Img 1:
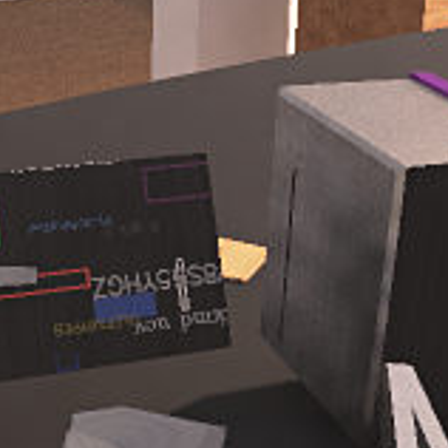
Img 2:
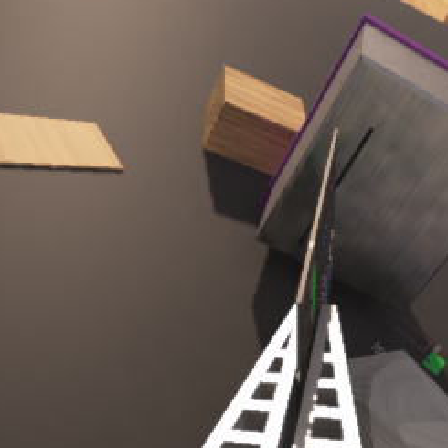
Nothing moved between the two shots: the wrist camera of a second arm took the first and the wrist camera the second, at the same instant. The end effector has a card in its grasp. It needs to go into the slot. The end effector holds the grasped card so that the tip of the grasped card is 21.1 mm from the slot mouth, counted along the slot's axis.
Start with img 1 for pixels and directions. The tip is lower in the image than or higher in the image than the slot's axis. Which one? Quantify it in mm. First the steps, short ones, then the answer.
Tip at [219, 249], slot at [287, 257]
Gap along the axis ≈ 21.1 mm
Pushed straight in, it lands at [287, 240]
Its miss has a component of 16.7 px toward the top of the picture
Scale that way ≈ 3.53 px/mm
Offset = 16.7 / 3.53 = 4.7 mm
Answer: higher, 4.7 mm
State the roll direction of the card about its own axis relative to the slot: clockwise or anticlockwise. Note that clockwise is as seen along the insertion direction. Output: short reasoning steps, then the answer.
Across its tip, its midline runs from [207, 157] to [230, 341]
Matched to the slot, that would run from [223, 162] to [214, 331]
So it's rolled about 27° anticlockwise
Answer: anticlockwise
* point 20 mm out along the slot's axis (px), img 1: [222, 266]
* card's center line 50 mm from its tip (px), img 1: [41, 271]
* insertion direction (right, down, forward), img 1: [0.94, -0.13, 0.32]
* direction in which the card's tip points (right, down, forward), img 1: [0.94, -0.12, 0.32]
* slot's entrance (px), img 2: [332, 191]
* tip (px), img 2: [333, 208]
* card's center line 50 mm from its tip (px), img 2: [316, 302]
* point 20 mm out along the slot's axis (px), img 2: [327, 219]
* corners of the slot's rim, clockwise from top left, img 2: [369, 128], [373, 131], [300, 246], [296, 244]
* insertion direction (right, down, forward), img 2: [0.10, -0.56, 0.82]
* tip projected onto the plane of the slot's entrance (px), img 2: [337, 180]
